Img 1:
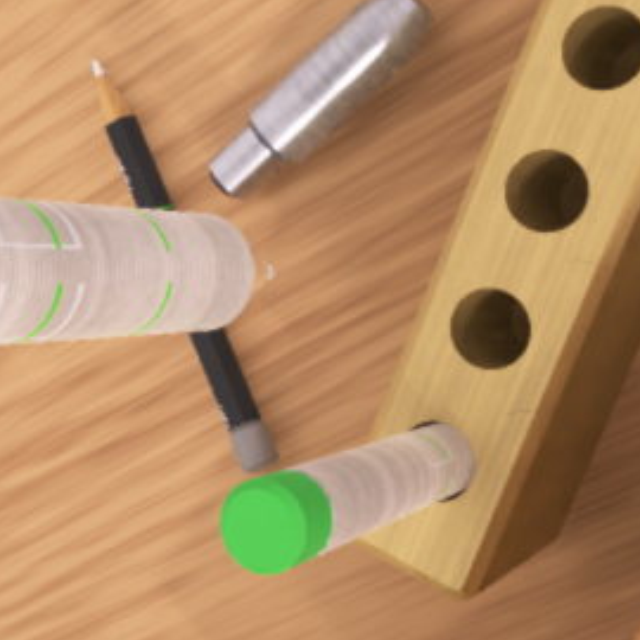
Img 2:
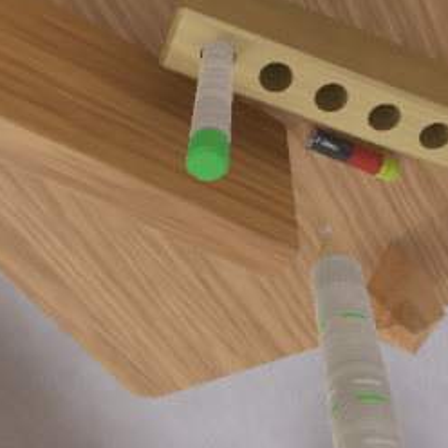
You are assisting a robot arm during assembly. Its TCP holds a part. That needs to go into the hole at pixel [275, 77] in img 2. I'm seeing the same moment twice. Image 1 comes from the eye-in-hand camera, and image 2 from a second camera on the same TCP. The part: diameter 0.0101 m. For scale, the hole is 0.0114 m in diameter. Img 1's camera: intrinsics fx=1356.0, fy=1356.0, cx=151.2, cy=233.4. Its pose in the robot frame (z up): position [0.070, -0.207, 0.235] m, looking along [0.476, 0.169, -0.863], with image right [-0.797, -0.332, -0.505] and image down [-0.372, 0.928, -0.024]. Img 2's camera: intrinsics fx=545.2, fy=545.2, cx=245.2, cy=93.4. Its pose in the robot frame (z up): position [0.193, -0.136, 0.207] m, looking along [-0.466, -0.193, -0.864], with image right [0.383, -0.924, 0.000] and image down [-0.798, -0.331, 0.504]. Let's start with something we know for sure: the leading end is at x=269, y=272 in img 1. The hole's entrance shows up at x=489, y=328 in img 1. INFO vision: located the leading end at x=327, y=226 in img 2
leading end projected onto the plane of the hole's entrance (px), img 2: x=299, y=75
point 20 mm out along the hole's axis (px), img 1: x=443, y=334
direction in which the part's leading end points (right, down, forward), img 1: [0.52, 0.03, 0.85]
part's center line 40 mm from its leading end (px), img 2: x=361, y=406
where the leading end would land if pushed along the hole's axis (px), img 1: x=484, y=271
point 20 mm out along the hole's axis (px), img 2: x=279, y=109

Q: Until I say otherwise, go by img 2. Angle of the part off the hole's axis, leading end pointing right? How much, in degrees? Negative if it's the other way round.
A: 0

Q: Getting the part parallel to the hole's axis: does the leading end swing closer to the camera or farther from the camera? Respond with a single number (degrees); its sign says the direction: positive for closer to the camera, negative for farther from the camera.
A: 1
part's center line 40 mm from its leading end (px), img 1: x=14, y=271

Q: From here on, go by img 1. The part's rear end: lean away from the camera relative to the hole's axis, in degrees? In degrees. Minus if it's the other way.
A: 1

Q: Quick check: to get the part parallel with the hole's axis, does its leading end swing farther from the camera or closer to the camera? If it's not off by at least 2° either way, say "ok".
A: ok
